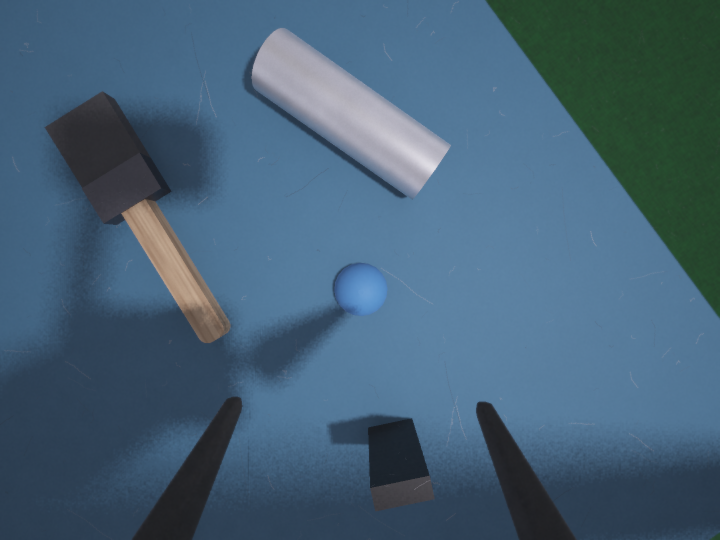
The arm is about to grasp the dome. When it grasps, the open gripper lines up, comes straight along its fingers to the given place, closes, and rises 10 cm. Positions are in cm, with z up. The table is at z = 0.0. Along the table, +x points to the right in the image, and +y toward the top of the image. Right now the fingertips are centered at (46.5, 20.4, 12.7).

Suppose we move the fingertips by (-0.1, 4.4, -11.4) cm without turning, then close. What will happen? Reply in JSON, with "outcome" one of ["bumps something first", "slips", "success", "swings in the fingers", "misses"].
{"outcome": "misses"}

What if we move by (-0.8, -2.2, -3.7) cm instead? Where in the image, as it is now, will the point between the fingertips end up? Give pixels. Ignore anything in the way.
(341, 419)

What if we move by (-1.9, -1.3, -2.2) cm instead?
(313, 415)

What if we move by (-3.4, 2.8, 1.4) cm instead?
(245, 332)

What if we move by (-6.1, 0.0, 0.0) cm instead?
(179, 404)

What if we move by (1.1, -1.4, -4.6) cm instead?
(383, 393)

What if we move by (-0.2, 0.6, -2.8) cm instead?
(354, 364)
